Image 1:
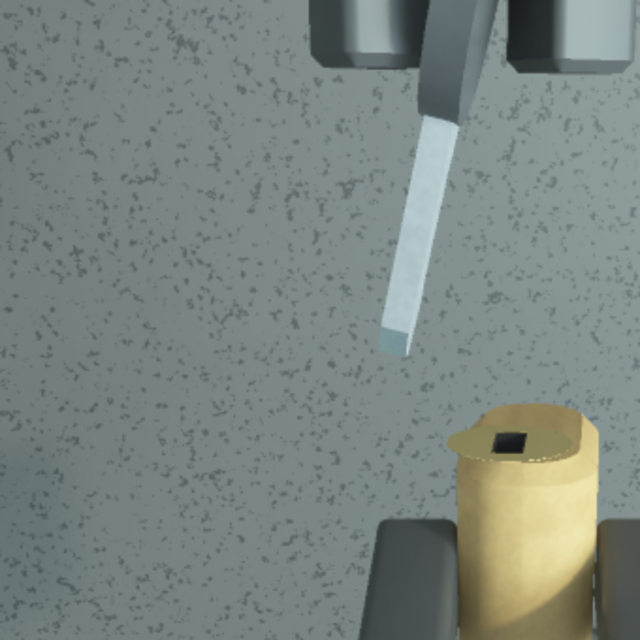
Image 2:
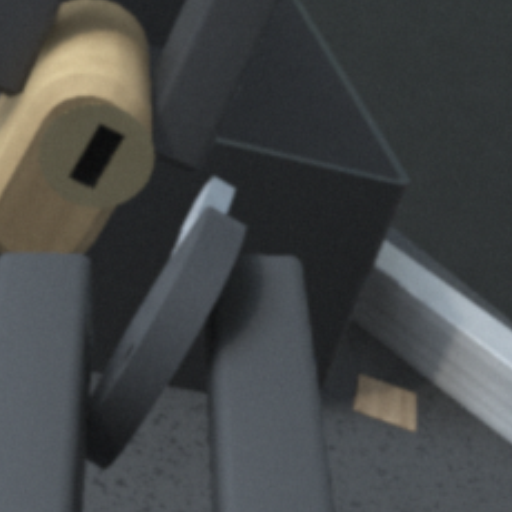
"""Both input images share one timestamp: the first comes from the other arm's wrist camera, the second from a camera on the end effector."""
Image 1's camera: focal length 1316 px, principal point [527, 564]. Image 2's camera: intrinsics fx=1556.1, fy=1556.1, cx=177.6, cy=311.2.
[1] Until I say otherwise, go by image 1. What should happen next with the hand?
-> Swing the grasped key's rear end 13° left, pivoting on its leading end. Move the grasped key 12 mm right and 5 mm farther from the camera. Then guide it straight in.

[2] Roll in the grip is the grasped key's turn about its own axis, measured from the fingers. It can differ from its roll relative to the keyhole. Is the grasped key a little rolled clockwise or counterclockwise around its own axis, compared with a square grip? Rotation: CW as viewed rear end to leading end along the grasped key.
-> clockwise
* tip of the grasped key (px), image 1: [393, 351]
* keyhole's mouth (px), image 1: [509, 442]
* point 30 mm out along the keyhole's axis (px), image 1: [511, 143]
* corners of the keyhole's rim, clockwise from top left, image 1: [496, 431], [527, 432], [523, 454], [490, 453]
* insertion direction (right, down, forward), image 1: [-0.01, 0.93, 0.38]
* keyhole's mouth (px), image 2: [96, 156]
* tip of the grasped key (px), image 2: [211, 199]
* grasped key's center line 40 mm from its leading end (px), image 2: [144, 365]
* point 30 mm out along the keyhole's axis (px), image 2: [93, 293]
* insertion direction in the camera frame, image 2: [-0.03, -0.53, 0.85]
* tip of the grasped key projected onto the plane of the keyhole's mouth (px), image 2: [207, 154]
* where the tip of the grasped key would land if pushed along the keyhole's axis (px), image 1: [396, 457]
